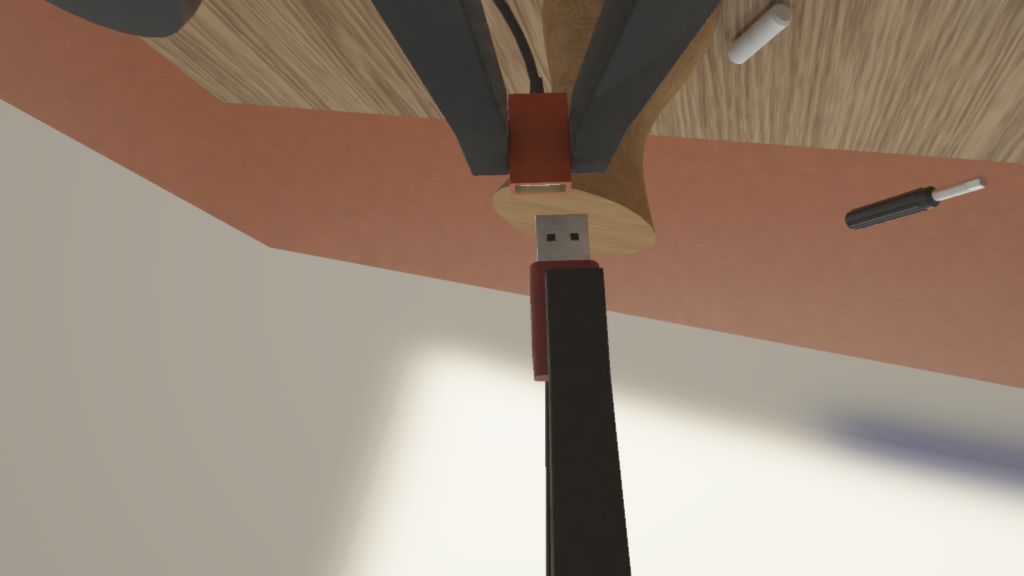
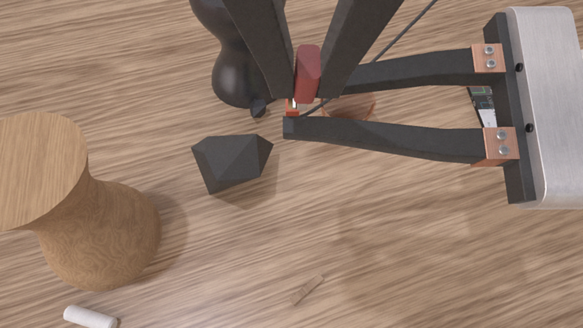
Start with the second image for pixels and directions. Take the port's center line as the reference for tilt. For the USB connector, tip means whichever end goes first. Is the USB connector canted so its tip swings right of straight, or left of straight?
Left
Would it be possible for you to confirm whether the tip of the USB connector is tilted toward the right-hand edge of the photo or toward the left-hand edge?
It is tilted toward the left-hand edge.
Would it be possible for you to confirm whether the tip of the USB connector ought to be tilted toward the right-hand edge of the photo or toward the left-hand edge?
It ought to be tilted toward the right-hand edge.
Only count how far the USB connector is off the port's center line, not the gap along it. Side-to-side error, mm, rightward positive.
4.6 mm
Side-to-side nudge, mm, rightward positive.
-4.6 mm
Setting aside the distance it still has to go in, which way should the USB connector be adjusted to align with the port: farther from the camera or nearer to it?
Farther
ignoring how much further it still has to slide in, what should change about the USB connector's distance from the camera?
make it farther
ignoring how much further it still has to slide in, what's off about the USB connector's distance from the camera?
it's too close
